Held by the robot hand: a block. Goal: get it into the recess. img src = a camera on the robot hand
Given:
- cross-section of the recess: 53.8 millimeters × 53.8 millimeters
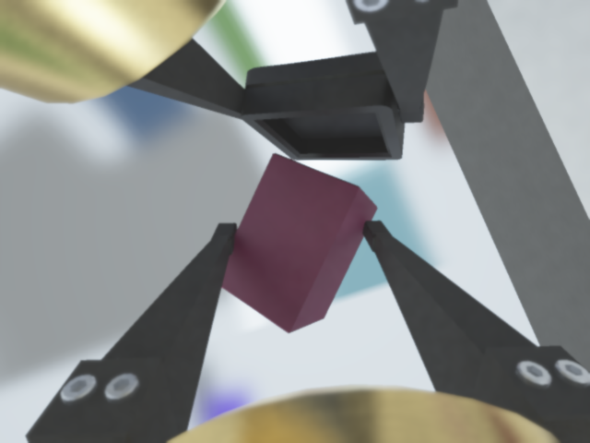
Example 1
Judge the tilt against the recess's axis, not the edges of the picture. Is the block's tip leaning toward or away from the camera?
It's leaning toward the camera.
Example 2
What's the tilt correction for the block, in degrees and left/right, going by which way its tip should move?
19° left
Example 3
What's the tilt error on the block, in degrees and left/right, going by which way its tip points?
19° right
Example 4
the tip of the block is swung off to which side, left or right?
right
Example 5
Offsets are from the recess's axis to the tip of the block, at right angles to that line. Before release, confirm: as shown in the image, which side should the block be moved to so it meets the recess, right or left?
Left
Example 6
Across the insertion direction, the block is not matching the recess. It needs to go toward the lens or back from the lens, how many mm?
Toward the lens, 9.5 mm.
